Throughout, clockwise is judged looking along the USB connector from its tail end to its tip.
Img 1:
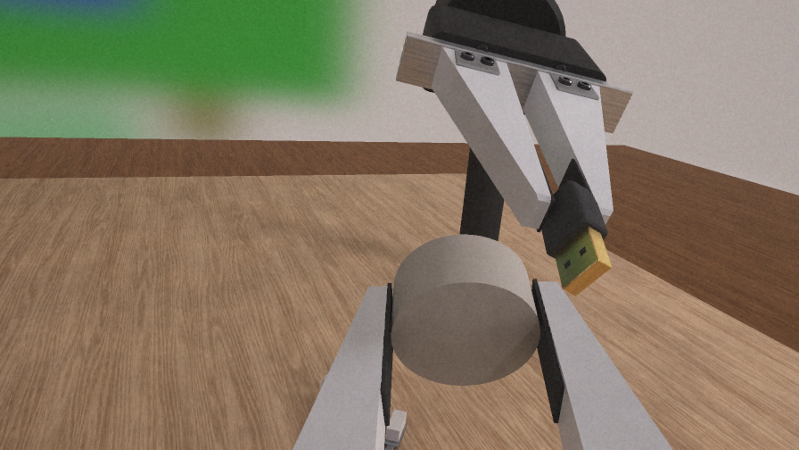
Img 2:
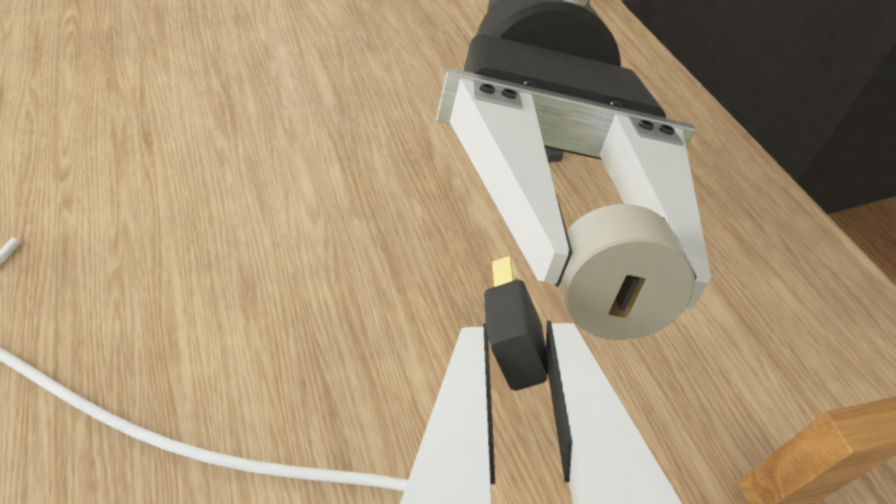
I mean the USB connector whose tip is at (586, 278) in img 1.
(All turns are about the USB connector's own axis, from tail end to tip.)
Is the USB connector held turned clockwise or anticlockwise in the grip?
Anticlockwise
